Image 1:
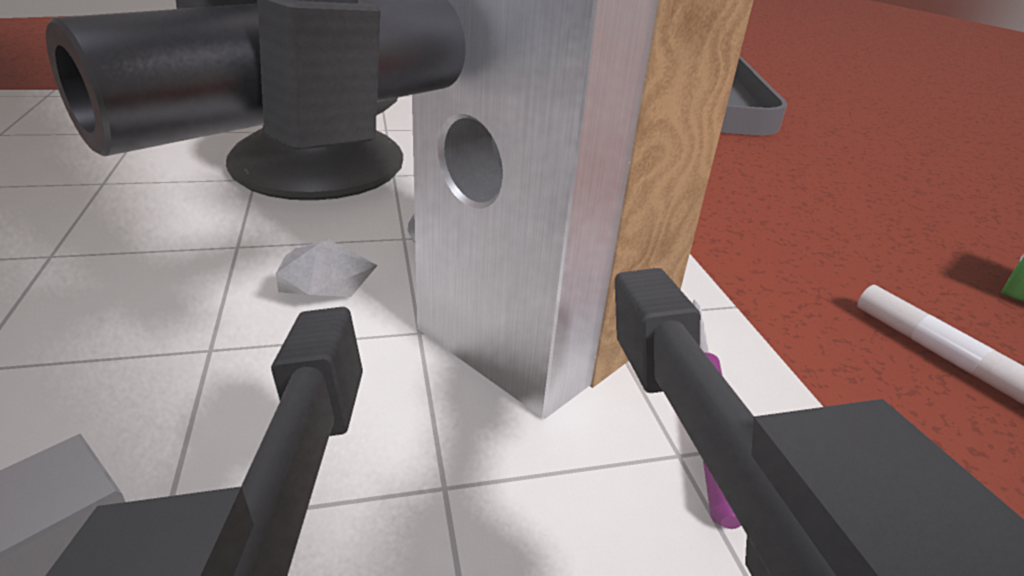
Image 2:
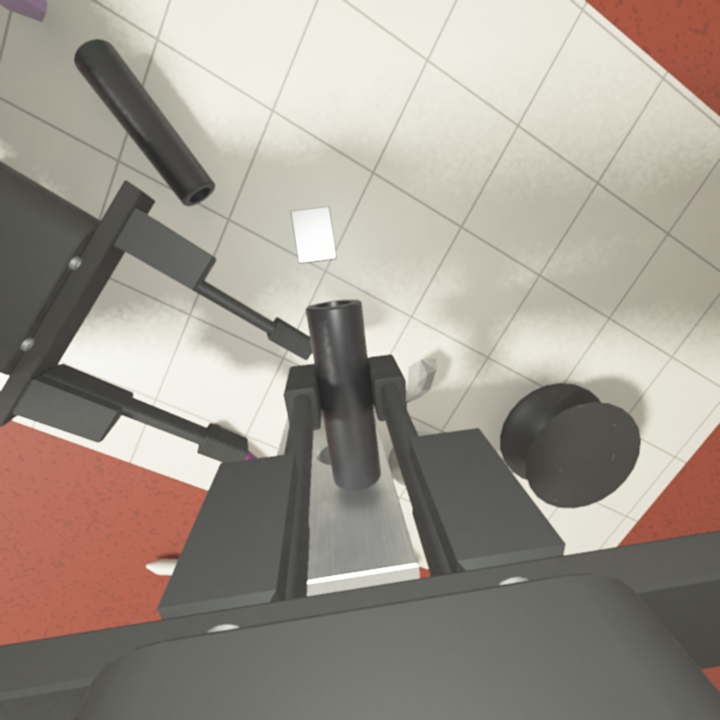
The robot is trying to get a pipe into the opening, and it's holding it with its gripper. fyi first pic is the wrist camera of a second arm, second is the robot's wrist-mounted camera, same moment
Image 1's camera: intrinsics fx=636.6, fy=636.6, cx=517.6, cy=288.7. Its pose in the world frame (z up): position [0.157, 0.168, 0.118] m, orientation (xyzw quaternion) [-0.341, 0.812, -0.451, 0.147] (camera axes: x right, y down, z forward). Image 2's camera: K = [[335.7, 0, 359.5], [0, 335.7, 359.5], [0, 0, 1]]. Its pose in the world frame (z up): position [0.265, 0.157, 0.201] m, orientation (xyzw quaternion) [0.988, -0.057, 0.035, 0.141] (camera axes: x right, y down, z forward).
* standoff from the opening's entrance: 4 mm
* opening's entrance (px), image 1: (468, 162)
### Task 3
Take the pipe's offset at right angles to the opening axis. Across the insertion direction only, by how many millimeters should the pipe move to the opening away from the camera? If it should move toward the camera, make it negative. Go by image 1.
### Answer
+4 mm
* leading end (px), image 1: (434, 41)
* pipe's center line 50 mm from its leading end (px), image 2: (340, 352)
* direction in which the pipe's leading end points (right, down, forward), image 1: [0.67, -0.35, 0.65]
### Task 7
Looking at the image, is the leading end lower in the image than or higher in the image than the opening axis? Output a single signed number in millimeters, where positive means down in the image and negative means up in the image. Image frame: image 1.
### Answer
-26
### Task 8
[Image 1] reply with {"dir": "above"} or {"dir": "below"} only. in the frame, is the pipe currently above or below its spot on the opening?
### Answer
{"dir": "above"}
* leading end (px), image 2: (357, 474)
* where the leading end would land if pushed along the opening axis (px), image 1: (450, 39)
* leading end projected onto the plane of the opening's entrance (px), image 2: (358, 483)
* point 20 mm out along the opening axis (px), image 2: (334, 412)
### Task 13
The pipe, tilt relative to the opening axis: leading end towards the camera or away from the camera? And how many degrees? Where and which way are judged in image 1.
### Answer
away, 1°
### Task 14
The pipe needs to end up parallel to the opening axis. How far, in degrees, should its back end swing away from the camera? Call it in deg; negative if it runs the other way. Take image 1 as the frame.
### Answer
+1
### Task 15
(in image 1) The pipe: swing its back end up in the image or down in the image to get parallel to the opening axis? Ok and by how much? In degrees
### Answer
down, 1°
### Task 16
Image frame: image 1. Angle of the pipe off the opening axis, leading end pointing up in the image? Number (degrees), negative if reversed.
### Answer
-1
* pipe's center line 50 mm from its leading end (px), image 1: (196, 74)
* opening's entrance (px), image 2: (339, 451)
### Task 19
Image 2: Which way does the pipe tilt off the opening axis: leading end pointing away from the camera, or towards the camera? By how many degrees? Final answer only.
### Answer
away, 1°
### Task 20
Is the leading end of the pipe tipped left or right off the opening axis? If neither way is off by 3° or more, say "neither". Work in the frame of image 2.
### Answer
neither
